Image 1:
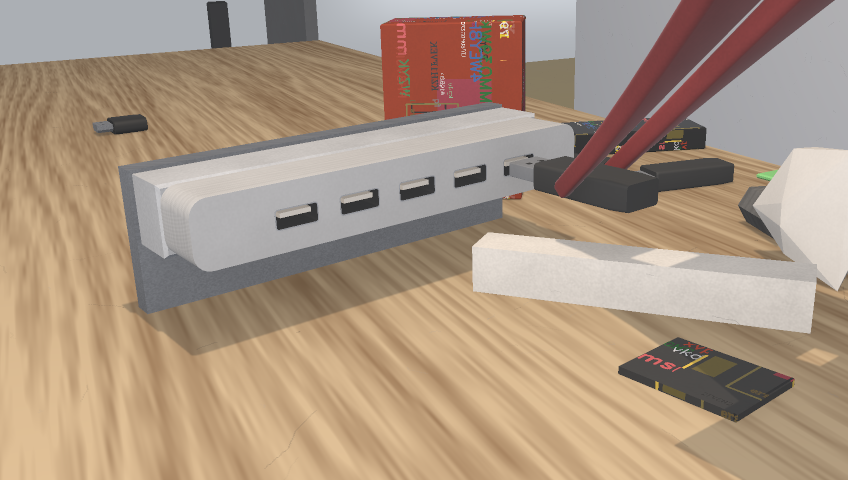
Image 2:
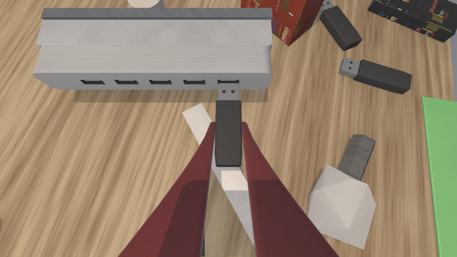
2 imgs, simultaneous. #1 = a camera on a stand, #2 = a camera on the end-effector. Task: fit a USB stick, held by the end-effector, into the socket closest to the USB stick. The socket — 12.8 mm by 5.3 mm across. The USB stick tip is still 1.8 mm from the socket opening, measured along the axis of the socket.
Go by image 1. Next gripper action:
It's lined up and straight, so guide it straight in.
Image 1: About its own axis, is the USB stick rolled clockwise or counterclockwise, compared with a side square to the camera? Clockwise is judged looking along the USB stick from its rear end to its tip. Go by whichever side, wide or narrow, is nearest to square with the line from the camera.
Counterclockwise
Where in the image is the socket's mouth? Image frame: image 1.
(518, 164)
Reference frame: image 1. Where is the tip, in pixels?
(522, 166)
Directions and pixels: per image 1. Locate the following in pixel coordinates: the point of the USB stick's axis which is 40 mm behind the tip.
(619, 189)
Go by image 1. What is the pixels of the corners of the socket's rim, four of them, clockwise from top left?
(503, 160), (533, 153), (533, 169), (504, 176)
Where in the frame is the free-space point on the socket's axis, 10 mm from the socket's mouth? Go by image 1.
(540, 170)
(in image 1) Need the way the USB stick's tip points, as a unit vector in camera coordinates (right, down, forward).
[-0.60, -0.24, 0.77]
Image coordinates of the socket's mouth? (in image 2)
(228, 82)
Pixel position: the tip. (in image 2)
(228, 84)
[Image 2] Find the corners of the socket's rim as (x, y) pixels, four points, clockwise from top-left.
(217, 79), (239, 79), (238, 84), (217, 84)
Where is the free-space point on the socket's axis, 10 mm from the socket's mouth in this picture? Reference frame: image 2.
(228, 97)
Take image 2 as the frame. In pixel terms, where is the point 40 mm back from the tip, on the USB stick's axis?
(228, 150)
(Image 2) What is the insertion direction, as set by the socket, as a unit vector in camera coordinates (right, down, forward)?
[0.00, -0.95, 0.31]
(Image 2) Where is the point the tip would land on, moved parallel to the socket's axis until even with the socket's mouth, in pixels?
(228, 82)
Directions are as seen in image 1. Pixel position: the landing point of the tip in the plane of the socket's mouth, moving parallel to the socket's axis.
(519, 165)
